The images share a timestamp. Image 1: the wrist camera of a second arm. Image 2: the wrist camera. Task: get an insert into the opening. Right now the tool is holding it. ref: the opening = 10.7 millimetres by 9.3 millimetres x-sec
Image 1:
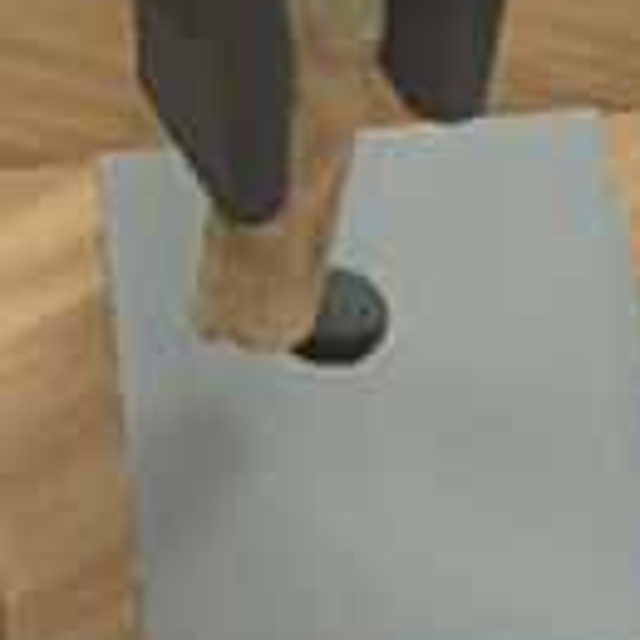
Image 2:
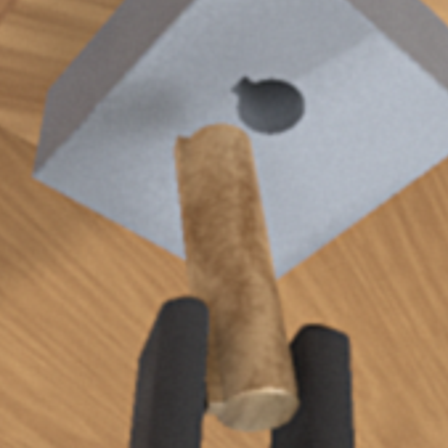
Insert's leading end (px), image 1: [261, 306]
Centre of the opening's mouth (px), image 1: [331, 316]
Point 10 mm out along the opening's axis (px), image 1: [335, 255]
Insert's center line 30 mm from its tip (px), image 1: [307, 73]
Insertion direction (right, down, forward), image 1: [-0.06, 0.48, 0.88]
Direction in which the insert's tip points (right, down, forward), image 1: [-0.15, 0.53, 0.84]
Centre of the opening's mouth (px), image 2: [270, 107]
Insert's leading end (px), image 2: [218, 148]
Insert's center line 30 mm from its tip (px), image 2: [247, 343]
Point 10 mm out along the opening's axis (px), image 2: [273, 158]
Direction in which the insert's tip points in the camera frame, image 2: [-0.15, -0.82, 0.55]
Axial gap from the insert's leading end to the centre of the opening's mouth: 9.7 mm
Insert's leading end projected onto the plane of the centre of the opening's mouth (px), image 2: [218, 99]
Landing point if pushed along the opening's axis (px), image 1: [260, 363]
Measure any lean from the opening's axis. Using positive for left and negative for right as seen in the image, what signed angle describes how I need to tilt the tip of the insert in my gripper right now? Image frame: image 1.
-5.1°
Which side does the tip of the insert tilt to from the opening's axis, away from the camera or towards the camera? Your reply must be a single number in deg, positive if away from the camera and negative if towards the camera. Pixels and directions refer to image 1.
-3.6
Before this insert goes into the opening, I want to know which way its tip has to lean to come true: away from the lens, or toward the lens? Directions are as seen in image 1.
Away from the lens
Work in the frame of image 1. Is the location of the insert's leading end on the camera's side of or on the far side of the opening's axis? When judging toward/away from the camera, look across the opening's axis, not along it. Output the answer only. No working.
Camera's side
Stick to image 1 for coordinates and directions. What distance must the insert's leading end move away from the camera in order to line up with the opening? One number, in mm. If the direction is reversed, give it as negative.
4.6
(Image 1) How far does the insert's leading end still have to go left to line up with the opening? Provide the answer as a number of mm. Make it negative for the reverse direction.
-5.5
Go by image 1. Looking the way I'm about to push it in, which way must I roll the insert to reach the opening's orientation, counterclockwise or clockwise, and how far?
Clockwise, 23.0°.
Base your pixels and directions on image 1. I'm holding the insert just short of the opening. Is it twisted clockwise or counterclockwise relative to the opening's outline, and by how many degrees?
Counterclockwise, 23.0 degrees.
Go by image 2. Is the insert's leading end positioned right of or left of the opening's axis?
Left
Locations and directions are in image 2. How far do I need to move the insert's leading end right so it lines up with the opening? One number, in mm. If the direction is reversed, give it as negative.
7.0
